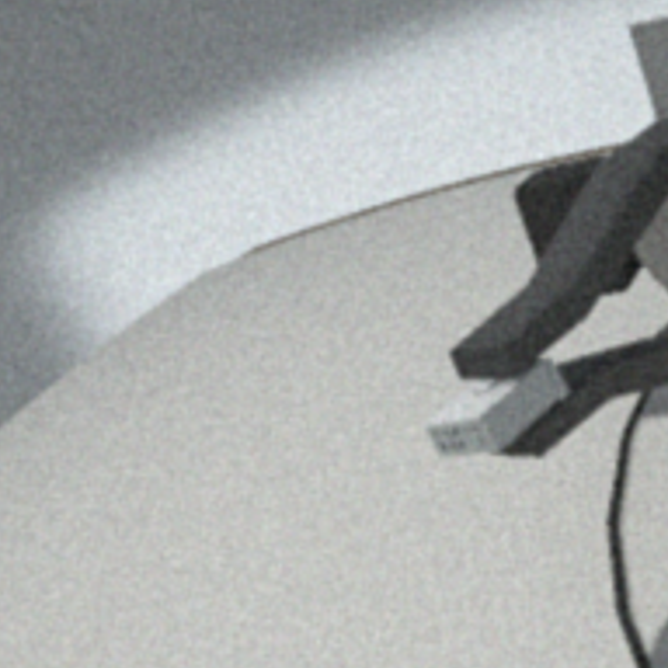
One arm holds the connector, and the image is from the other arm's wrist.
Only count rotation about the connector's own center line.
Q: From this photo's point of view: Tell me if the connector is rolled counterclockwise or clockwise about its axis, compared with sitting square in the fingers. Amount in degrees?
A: 8.5° counterclockwise
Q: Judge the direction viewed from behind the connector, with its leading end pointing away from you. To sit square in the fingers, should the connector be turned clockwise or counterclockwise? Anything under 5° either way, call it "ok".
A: counterclockwise
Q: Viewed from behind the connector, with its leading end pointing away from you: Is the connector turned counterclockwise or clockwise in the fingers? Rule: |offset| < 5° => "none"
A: clockwise
